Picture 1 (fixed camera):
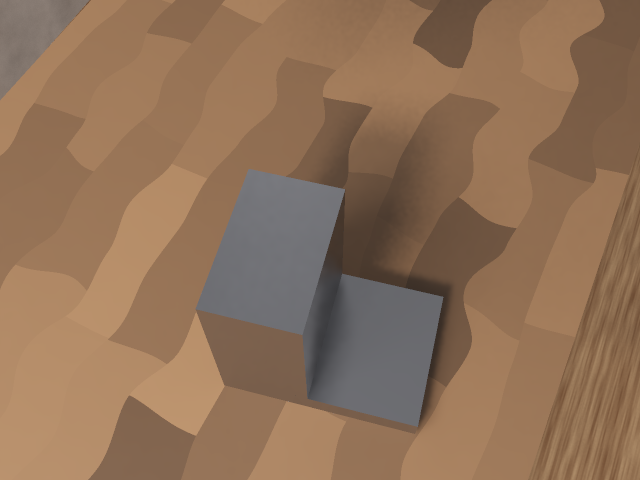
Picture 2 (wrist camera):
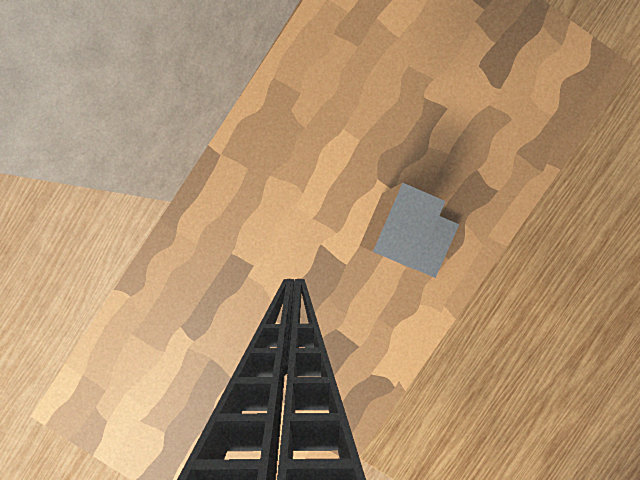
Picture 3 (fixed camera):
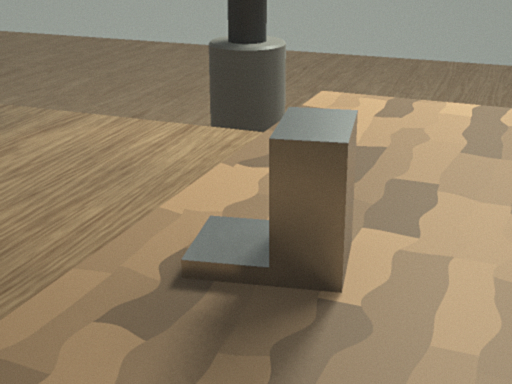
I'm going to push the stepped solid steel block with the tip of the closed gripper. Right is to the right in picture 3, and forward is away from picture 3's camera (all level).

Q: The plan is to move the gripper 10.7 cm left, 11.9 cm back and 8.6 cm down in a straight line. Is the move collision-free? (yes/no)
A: yes
